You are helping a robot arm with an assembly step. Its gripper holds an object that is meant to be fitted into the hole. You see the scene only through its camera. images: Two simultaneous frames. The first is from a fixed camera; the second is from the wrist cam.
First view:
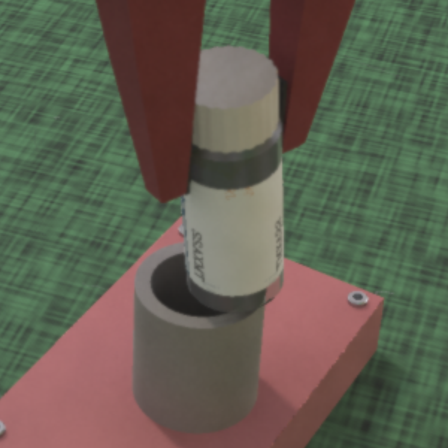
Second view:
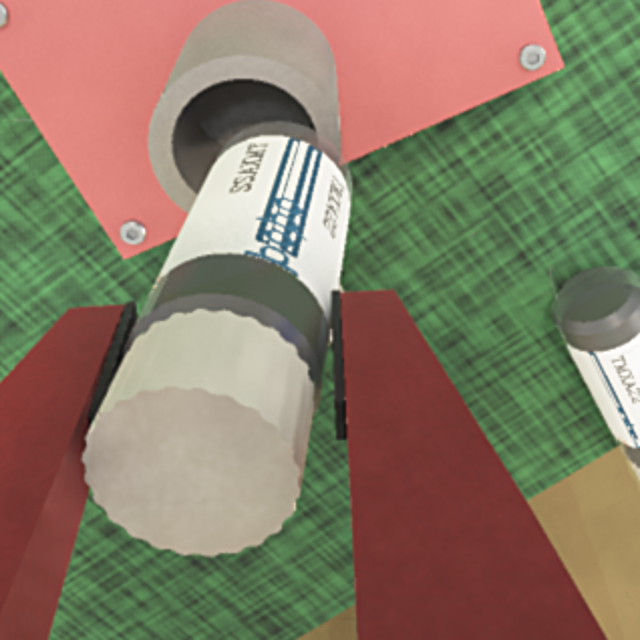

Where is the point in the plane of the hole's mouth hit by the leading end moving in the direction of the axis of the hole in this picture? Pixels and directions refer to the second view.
[284, 176]
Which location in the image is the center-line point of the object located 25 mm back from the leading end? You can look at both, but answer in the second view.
[257, 263]
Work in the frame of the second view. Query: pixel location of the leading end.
[284, 180]
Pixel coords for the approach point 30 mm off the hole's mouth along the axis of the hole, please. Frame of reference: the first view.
[205, 183]
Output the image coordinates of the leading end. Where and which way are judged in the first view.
[235, 283]
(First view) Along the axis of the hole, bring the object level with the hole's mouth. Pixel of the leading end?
[235, 287]
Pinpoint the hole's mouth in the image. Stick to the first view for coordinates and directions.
[200, 283]
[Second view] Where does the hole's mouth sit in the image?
[245, 147]
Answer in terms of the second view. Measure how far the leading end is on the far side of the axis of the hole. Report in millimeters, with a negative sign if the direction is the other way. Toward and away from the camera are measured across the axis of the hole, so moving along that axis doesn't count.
4.6
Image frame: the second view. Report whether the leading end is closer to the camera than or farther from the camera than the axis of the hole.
farther
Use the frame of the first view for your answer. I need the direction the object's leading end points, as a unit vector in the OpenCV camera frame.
[0.07, 0.77, 0.64]
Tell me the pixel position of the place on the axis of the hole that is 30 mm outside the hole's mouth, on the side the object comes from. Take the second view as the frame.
[228, 241]
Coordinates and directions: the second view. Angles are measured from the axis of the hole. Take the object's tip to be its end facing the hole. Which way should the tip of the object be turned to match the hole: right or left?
Left
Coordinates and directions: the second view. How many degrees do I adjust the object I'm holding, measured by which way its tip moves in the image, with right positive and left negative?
-6.4°
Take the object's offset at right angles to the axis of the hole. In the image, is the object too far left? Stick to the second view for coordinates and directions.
No
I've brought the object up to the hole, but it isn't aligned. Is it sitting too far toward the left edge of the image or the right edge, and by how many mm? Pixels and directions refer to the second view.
The right edge, 7.0 mm
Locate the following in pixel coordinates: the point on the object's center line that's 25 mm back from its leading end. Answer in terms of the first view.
[232, 206]
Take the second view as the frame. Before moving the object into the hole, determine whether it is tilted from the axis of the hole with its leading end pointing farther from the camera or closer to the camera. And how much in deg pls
1.8° closer
